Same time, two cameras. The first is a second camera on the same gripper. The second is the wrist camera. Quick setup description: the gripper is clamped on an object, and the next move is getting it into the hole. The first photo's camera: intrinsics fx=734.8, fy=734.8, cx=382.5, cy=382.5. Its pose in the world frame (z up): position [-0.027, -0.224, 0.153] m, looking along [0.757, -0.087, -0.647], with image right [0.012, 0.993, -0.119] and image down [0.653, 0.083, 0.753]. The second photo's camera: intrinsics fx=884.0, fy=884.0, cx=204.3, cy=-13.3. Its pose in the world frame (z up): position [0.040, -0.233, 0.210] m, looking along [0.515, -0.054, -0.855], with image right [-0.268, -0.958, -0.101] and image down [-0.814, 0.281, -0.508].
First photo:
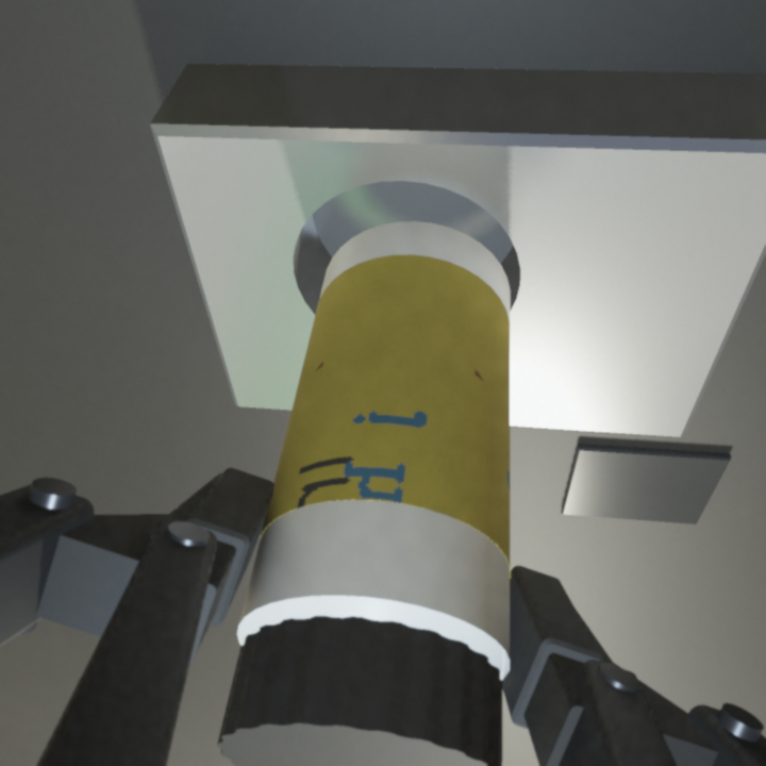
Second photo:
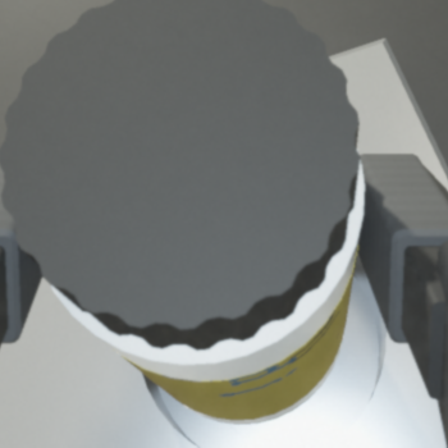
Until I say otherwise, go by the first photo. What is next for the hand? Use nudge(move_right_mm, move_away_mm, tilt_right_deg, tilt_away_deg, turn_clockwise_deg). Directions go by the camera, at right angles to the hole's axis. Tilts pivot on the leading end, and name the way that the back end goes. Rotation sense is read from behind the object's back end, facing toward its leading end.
nudge(-2.6, -2.4, 0, 0, 0)
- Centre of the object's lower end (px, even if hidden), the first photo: (416, 290)
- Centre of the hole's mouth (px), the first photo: (405, 278)
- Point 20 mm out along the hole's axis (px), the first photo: (394, 352)
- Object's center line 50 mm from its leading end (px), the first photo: (390, 507)
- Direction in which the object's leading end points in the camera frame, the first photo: [0.11, -0.75, 0.65]
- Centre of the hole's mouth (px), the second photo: (259, 323)
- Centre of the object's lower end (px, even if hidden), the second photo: (242, 312)
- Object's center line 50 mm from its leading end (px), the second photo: (214, 239)
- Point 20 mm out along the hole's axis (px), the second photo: (253, 301)
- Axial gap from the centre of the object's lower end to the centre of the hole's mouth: 0.3 mm
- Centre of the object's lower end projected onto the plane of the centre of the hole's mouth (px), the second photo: (242, 313)
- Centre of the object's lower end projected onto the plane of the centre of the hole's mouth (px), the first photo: (416, 289)
